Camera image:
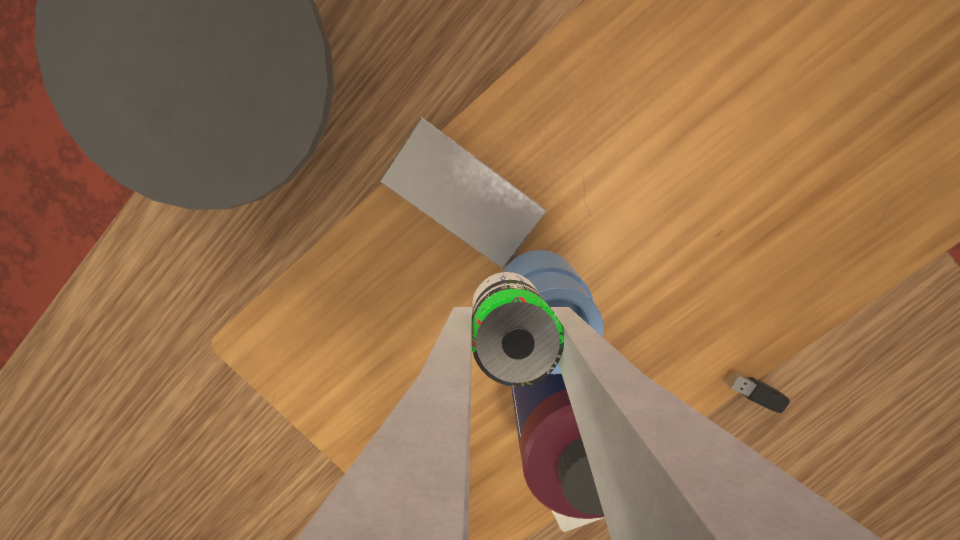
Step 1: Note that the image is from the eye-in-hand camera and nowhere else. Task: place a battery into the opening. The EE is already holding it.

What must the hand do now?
Tilt the battery's rear end 2° to the left and 6° away from the viewer, pivoting on its leading end. Shift the battery 16 mm to the right and 21 mm away from the viewer. Then slide it straight in.
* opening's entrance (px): x=557, y=332
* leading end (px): x=506, y=305
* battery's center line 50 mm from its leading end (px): x=517, y=342
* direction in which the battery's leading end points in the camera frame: [0.00, -0.14, 0.99]
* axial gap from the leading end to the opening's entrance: 9 mm
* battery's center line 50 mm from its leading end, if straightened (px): x=517, y=363
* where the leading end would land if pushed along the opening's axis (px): x=504, y=297
